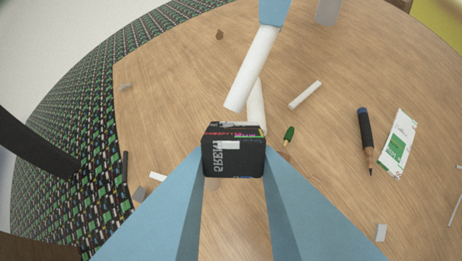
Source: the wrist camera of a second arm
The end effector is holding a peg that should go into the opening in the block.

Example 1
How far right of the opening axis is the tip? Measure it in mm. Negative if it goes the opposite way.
3.9
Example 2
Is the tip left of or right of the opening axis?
Right
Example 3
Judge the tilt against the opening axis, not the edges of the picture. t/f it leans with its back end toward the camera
false
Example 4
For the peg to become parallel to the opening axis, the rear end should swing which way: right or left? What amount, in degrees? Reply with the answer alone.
24.4 degrees left
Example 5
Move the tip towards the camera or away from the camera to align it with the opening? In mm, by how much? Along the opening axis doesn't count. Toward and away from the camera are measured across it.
0.3 mm away
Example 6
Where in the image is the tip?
(232, 109)
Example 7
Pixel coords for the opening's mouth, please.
(224, 124)
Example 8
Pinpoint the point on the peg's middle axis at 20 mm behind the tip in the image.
(247, 75)
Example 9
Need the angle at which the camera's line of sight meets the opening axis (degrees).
73.8
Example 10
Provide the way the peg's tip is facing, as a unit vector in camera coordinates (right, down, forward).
[-0.41, 0.89, 0.19]
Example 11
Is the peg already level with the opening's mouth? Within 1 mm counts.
No
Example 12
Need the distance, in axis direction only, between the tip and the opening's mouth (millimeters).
8.2
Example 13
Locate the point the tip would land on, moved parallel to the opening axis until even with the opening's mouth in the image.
(232, 124)
